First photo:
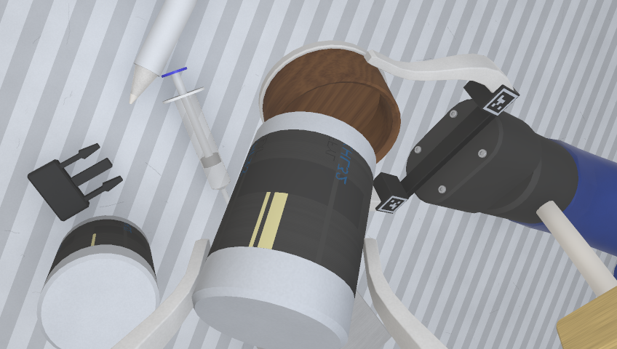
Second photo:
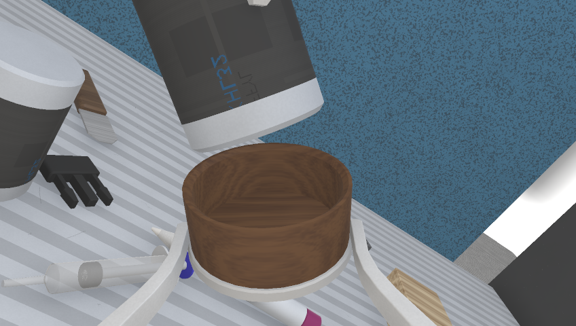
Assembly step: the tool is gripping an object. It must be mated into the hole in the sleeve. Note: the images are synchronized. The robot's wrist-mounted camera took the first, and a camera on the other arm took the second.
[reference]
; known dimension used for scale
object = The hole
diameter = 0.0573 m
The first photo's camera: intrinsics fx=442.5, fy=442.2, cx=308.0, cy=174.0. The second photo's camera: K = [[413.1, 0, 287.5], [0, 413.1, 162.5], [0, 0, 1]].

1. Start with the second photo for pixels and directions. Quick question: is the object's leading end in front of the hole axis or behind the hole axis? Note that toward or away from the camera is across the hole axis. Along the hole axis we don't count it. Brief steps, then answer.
The second photo: leading end at (259, 128), hole at (267, 178)
The first photo: leading end at (314, 153), hole at (335, 136)
Let g be the gap along the axis, d the offset away from the second photo's camera, and s the offset to the right in the second photo
s ≈ -2.0 mm
In the second photo it looks 19.7 mm out along the axis: 0.86 g + 0.51 d = 19.7
In the first photo it looks 4.3 mm out along the axis: 0.69 g - 0.52 d - 0.51 s = 4.3
Solving: g = 14.9 mm, d = 13.5 mm
Answer: behind
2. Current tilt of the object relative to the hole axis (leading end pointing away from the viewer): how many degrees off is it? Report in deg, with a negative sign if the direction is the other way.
-17
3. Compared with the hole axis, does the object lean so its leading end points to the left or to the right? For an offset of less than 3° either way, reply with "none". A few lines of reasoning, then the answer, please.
Leading end at (259, 128)
30 mm back along its center line: (232, 54)
If it were straight, that would be at (254, 51)
The difference has a component of 23.1 px to the left
At about 2.73 px/mm, that's 23.1 / 2.73 = 8.5 mm
Its tail end leans asin(8.5 / 30) = 16° that way, so its leading end points to the right
Answer: right
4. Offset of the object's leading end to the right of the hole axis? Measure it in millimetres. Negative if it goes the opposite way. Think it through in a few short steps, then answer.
Leading end at (259, 128), hole at (267, 178)
Gap along the axis ≈ 14.9 mm
Pushed straight in, it lands at (261, 162)
Its miss has a component of 5.1 px to the left
Scale that way ≈ 2.53 px/mm
Offset = 5.1 / 2.53 = 2.0 mm
Answer: -2.0
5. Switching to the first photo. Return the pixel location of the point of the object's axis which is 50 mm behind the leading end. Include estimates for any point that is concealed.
(287, 254)
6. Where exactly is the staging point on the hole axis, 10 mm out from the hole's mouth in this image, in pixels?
(340, 150)
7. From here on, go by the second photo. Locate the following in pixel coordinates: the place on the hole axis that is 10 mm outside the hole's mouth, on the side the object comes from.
(266, 155)
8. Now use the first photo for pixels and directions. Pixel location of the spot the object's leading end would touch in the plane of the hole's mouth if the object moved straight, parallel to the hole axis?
(308, 131)
